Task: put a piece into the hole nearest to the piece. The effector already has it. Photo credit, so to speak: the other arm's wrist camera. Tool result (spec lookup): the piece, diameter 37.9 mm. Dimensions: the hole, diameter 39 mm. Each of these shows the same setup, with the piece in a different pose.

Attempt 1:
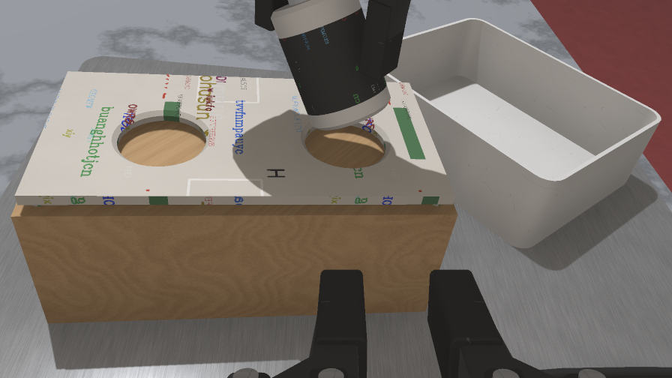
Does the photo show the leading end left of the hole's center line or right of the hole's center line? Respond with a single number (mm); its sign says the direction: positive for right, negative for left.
+1.1
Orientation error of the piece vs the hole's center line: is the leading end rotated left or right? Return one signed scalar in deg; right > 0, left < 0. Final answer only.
+27.3
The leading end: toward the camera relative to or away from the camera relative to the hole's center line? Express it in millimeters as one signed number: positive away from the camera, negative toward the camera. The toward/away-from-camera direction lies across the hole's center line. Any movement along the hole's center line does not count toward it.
-2.0
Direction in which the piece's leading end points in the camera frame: [0.34, 0.87, 0.36]

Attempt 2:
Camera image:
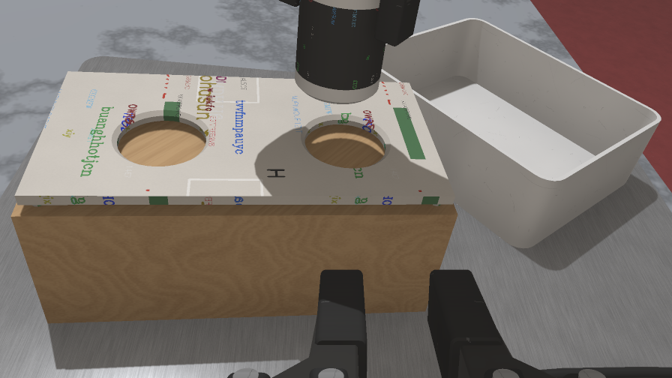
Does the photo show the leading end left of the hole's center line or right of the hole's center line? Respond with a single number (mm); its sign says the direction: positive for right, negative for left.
-7.8
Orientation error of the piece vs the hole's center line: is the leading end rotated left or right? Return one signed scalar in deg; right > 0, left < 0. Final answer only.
+0.7
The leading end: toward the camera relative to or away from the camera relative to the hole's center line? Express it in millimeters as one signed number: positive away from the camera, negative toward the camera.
+4.5
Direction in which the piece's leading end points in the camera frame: [-0.10, 0.77, 0.62]

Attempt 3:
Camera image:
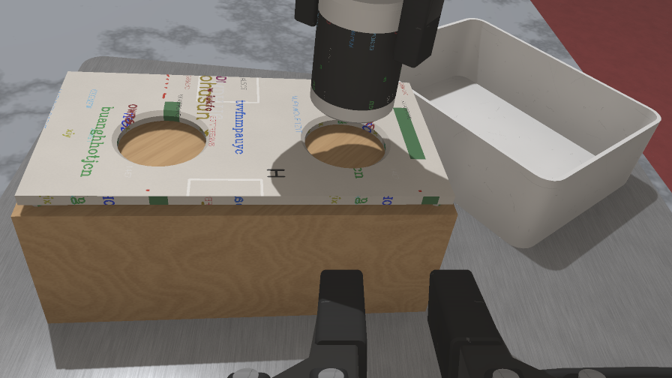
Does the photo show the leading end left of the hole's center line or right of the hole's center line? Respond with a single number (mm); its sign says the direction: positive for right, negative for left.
0.0
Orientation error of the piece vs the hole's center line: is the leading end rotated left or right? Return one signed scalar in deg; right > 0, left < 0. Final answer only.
0.0
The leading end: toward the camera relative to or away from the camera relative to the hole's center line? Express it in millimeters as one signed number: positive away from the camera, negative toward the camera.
0.0
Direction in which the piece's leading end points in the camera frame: [-0.11, 0.75, 0.65]

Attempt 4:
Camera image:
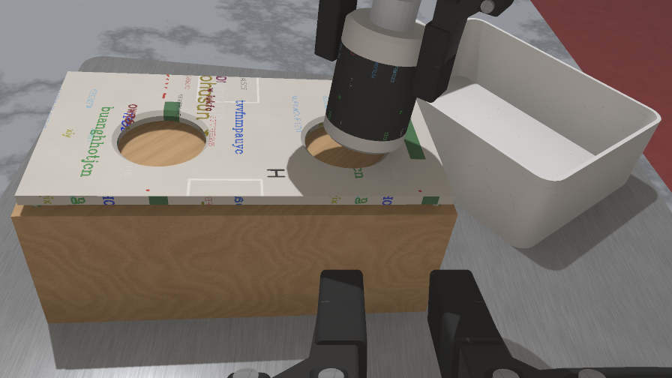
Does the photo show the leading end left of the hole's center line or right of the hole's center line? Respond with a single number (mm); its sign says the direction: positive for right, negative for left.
+7.4
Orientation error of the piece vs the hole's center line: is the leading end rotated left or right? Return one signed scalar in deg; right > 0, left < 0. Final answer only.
-4.3
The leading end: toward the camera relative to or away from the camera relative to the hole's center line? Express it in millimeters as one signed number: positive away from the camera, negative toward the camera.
-2.6
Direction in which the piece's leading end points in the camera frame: [-0.20, 0.81, 0.55]

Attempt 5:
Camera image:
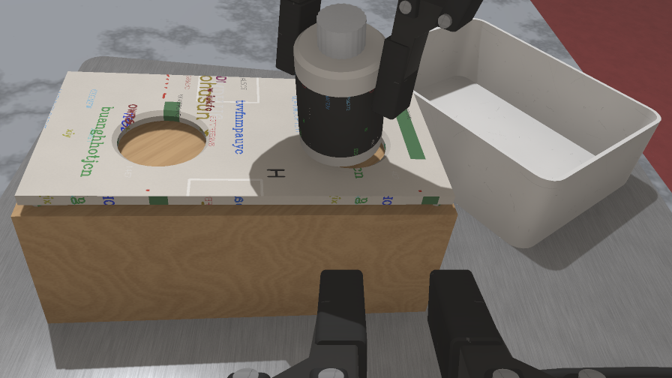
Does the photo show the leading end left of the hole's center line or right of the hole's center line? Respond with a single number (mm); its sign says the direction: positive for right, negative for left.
-2.5
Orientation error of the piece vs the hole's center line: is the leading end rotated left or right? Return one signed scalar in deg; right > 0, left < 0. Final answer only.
+5.2
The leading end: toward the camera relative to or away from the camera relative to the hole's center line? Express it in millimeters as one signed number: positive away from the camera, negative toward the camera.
-5.0
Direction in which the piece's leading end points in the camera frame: [0.00, 0.63, 0.78]

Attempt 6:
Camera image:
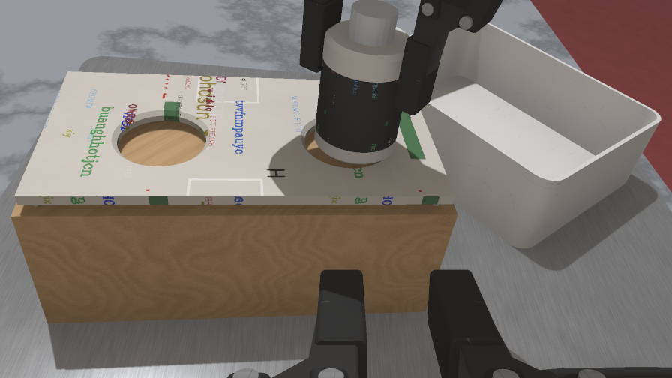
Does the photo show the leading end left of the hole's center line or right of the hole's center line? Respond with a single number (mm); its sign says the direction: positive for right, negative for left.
+4.1
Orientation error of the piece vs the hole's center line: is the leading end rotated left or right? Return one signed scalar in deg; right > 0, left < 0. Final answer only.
+0.2
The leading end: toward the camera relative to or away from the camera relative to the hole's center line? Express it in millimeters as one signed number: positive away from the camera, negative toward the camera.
-2.4
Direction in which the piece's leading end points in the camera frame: [-0.11, 0.77, 0.63]

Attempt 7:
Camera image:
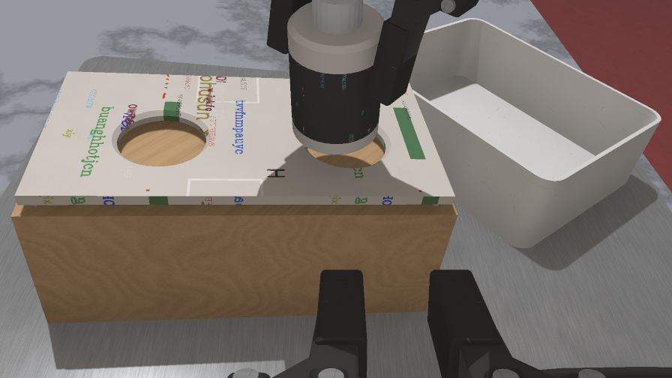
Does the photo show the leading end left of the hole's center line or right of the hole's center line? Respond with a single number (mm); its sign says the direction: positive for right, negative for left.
-5.6
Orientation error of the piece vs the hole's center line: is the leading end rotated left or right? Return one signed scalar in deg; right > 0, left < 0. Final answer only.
+4.8
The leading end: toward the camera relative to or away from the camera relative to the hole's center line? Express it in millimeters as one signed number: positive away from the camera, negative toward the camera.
-11.7
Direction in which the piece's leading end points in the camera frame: [-0.01, 0.68, 0.73]

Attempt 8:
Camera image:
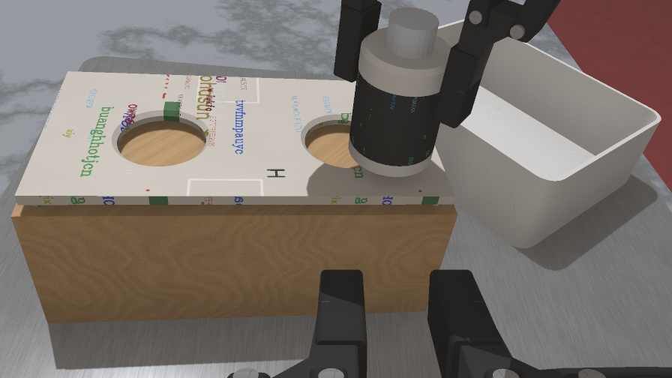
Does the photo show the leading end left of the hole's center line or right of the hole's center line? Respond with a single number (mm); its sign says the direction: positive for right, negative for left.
+20.9
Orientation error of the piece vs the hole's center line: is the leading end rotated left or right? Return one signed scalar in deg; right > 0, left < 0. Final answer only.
+1.1
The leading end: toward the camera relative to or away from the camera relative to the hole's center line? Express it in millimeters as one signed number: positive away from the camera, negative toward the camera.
-10.3
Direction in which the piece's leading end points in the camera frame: [-0.08, 0.74, 0.67]
